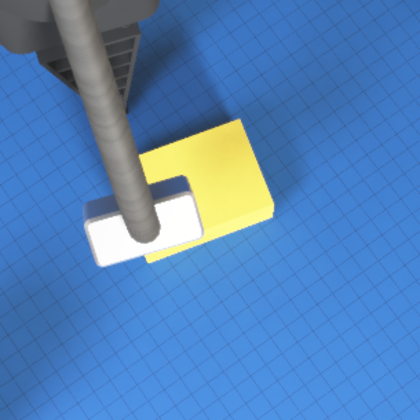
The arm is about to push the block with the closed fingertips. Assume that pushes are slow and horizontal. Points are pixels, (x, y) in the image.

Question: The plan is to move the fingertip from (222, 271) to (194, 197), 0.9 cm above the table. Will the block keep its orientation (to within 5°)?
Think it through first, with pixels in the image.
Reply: In the image, it goes mostly up.
The center of mass is at (193, 191).
The push's line passes through the center of mass.
Pushing up, through the center of mass, slides it with almost no turn.
Answer: Yes
